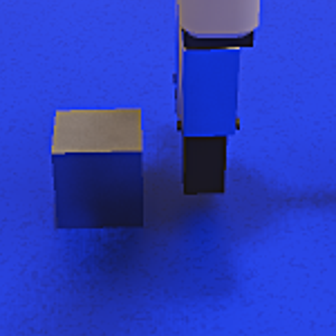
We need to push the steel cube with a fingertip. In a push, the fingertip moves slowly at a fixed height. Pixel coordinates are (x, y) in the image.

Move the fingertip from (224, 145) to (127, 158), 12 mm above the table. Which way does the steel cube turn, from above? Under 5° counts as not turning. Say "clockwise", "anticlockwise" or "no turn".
anticlockwise
